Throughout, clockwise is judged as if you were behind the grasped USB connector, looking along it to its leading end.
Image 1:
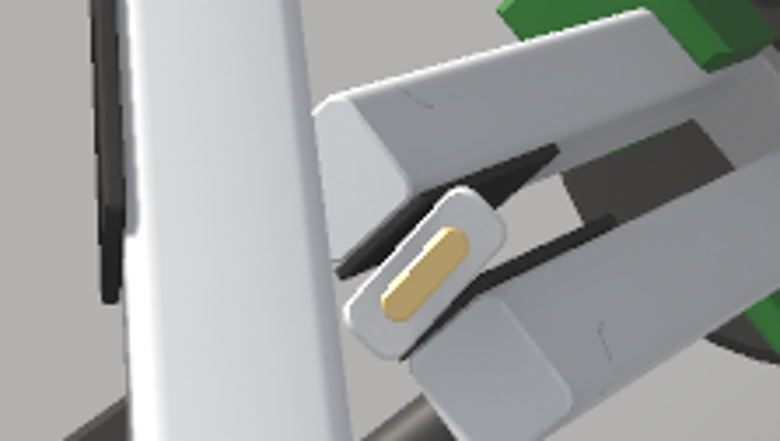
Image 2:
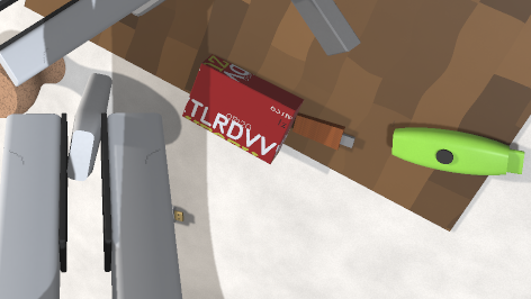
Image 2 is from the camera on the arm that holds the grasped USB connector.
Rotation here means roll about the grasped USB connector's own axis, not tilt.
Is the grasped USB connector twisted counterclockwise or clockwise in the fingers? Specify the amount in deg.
9.5° clockwise
